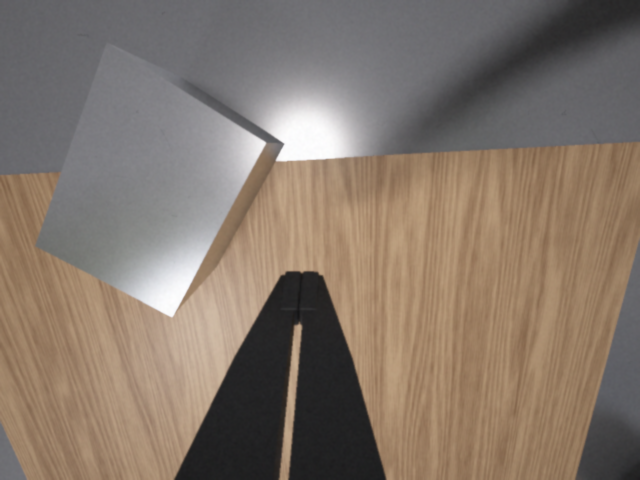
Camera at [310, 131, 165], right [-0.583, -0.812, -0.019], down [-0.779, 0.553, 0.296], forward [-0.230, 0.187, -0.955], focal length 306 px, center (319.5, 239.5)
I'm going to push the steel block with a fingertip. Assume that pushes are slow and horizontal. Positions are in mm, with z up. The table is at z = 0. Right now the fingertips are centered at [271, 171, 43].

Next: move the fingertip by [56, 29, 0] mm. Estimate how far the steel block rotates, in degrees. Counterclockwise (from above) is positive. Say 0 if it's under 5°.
-25
